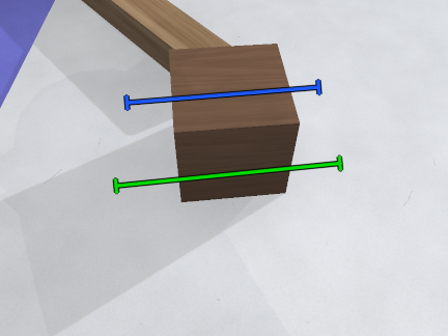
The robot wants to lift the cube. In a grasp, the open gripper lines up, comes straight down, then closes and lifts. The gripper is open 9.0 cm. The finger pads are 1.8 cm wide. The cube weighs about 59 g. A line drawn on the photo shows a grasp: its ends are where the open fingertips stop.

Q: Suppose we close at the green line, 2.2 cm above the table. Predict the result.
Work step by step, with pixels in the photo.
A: Open fingertips: (116, 185) and (339, 163)
Way in: clear.
The fingers overlap it by 2.4 cm from their tips.
Width at the pads: 4.6 cm
Once gripped, the pads press on it head-on.
Weight: about 59 g
Center of mass: (228, 123), 2.2 cm horizontally from the middle of where it's gripped
The pads can hold that.
Answer: It's held firmly, and lifts cleanly.
